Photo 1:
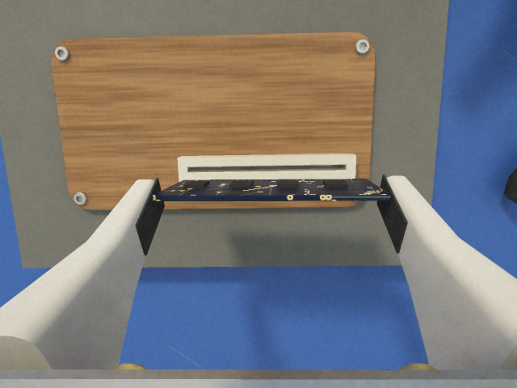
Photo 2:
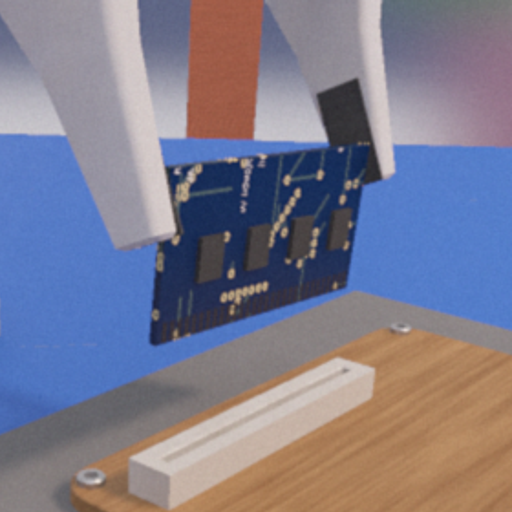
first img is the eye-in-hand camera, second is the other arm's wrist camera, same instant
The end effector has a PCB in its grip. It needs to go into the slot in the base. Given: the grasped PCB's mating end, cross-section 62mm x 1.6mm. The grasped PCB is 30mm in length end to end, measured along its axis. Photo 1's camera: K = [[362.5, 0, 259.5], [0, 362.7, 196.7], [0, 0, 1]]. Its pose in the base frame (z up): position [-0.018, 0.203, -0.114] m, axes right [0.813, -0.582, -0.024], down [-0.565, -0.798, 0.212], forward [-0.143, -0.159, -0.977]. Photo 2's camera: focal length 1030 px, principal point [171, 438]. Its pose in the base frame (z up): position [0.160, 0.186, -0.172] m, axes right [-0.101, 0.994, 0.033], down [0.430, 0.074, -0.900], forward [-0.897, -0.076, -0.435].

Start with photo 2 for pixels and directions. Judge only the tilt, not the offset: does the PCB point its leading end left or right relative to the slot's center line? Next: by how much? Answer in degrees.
Left, 3.0°
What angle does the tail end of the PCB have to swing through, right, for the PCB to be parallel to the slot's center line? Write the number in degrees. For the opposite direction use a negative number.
-3.0
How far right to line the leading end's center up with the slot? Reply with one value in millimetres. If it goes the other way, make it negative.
2.7
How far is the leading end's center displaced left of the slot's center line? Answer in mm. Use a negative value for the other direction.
2.7
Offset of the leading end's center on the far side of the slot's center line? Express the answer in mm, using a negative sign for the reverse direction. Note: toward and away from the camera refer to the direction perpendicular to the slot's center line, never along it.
-1.1
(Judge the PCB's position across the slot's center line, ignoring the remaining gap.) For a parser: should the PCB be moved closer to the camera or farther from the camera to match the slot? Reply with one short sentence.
It should be moved farther from the camera.
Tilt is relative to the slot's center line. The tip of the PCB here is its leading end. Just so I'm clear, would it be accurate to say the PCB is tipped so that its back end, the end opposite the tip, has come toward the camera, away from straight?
No
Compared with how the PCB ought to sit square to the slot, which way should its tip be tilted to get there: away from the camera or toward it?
Away from the camera
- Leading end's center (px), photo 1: [273, 181]
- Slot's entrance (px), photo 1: [266, 168]
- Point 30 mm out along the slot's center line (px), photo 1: [265, 181]
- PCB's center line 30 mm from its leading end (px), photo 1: [268, 198]
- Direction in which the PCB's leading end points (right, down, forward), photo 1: [0.08, -0.19, 0.98]
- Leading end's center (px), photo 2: [258, 313]
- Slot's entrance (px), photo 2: [265, 408]
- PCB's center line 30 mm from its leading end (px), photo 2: [278, 153]
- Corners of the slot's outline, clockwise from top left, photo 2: [161, 456], [341, 367], [349, 369], [170, 460]
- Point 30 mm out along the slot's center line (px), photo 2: [276, 263]
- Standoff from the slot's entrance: 20.3 mm
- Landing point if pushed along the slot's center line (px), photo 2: [251, 410]
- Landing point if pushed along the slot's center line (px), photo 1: [272, 172]
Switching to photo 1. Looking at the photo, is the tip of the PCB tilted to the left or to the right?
To the right.
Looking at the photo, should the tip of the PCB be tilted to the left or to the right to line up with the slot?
To the left.
